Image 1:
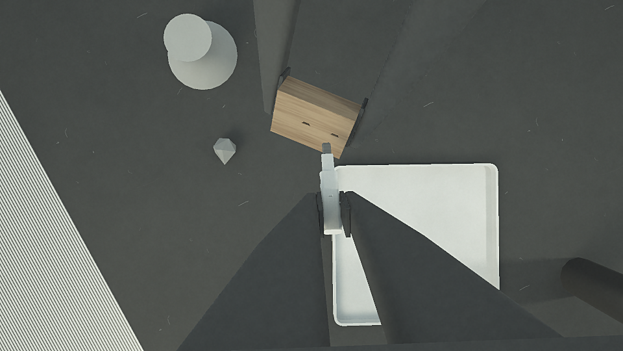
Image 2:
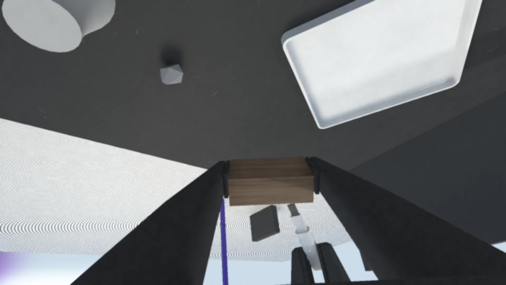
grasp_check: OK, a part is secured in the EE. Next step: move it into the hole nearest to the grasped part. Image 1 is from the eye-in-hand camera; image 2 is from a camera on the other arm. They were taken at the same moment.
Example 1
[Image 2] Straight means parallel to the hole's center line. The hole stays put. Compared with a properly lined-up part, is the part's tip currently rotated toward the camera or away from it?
The tip is rotated 8° toward the camera.

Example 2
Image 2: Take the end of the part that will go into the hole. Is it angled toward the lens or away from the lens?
Toward the lens

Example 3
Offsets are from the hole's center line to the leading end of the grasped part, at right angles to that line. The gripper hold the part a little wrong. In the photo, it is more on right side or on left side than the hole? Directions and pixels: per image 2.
Left side

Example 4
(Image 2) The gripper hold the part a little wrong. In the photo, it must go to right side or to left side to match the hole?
Right side

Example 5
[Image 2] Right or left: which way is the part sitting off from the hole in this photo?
left

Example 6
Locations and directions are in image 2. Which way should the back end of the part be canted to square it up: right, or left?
It should be canted left.

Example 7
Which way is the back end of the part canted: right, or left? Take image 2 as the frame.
It's canted right.
